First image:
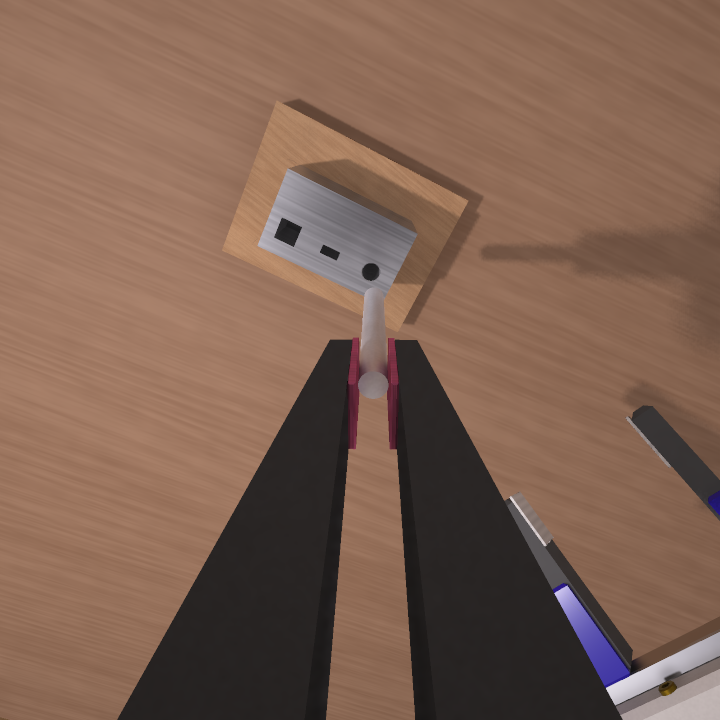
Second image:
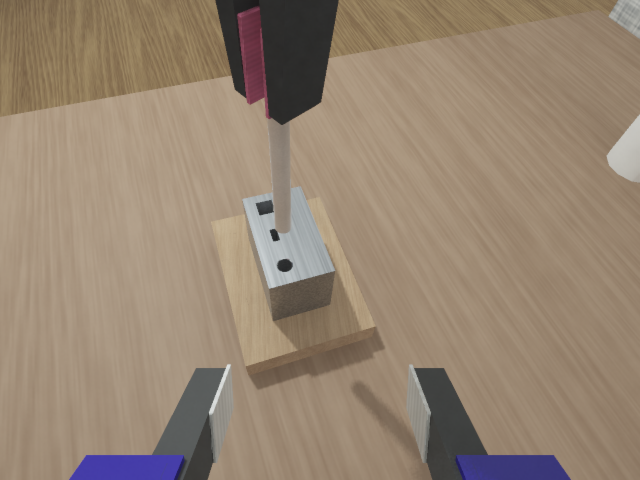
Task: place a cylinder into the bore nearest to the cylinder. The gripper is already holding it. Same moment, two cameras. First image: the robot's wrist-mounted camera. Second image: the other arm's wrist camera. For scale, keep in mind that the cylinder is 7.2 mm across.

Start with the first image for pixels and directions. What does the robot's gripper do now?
Move the cylinder 1.4 mm to the left and 1.1 mm toward the top of the picture. Then push it straight in.
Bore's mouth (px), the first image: [370, 272]
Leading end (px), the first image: [373, 296]
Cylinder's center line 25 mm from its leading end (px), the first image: [373, 317]
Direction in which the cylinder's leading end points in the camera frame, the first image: [0.02, -0.40, 0.92]
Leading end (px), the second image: [283, 226]
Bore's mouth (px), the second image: [284, 265]
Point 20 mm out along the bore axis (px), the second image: [283, 242]
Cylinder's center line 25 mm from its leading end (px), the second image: [281, 188]
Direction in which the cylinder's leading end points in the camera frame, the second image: [-0.05, 0.57, 0.82]
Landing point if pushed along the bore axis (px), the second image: [285, 268]
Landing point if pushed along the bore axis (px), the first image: [374, 274]
